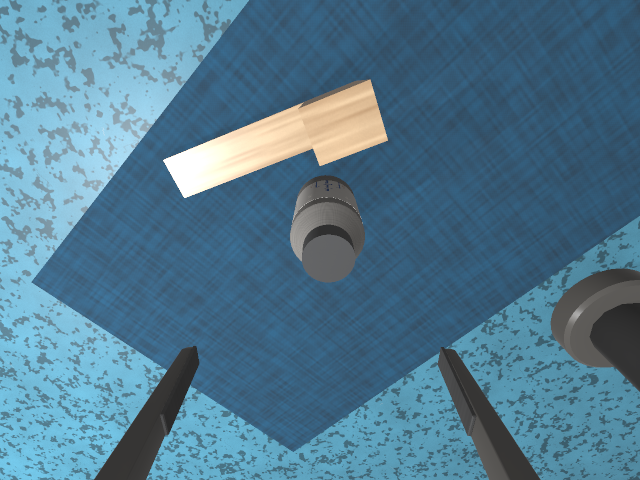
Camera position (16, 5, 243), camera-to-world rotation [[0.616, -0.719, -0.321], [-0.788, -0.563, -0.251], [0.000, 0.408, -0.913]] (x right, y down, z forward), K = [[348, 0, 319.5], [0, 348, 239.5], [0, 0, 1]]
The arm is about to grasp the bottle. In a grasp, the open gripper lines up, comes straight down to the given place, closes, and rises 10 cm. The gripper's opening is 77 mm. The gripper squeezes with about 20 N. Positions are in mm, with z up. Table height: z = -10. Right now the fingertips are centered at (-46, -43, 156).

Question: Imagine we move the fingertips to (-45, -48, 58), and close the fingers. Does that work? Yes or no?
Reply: Yes

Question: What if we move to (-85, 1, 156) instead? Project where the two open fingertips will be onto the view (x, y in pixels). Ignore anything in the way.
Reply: (16, 360) and (255, 361)

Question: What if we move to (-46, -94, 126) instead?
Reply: (321, 361) and (498, 361)

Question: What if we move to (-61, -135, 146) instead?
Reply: (377, 462) and (558, 463)

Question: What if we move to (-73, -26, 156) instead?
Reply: (111, 377) and (344, 378)
